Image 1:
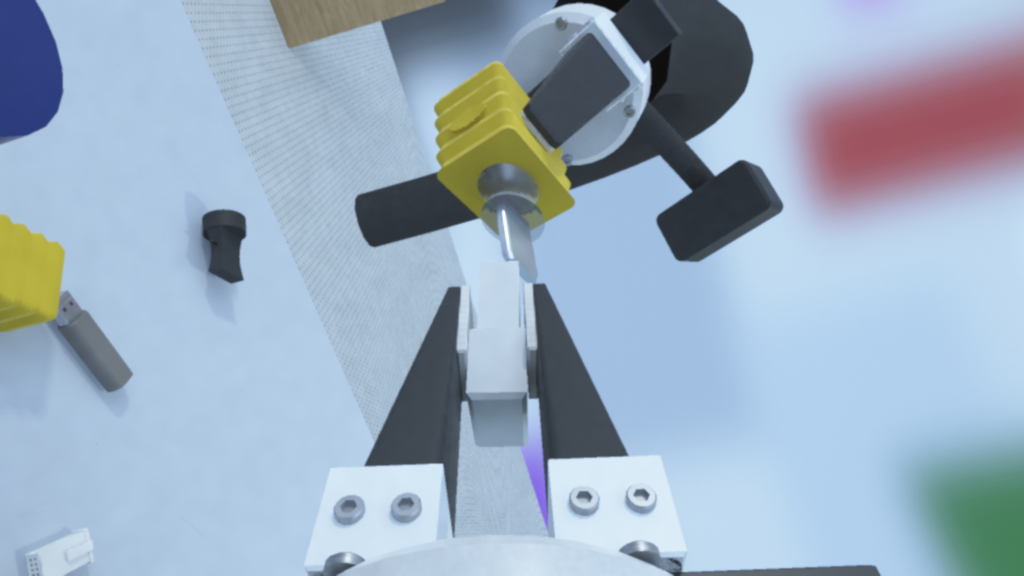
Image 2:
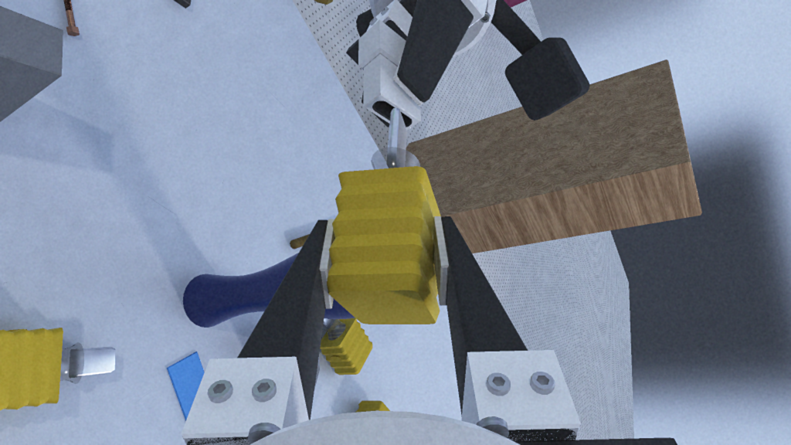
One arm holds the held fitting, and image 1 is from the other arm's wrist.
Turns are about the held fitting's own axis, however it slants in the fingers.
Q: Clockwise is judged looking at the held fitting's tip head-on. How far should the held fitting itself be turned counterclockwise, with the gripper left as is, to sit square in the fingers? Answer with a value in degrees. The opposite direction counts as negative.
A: 13
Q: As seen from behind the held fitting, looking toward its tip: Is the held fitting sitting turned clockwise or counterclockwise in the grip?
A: counterclockwise
